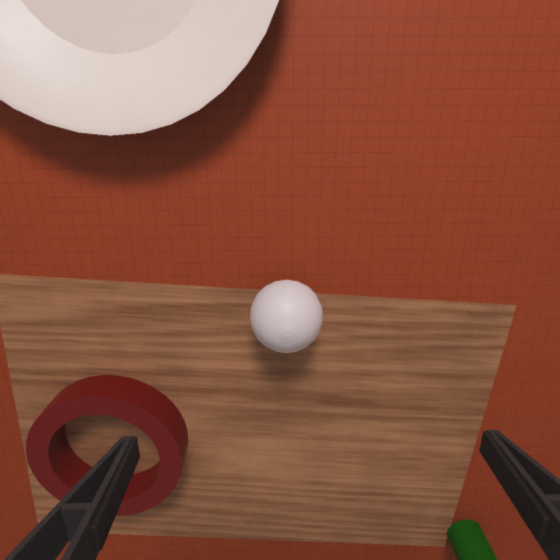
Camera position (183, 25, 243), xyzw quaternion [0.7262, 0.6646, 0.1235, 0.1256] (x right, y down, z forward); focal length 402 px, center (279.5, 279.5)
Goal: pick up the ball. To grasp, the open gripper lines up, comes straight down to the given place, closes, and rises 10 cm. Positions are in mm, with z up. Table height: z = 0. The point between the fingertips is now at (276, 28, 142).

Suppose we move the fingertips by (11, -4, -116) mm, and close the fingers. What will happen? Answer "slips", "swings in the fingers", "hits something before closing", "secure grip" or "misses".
secure grip

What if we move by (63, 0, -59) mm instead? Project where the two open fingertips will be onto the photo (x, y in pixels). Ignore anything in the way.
(201, 458) and (414, 454)

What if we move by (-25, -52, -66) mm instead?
(58, 303) and (298, 299)
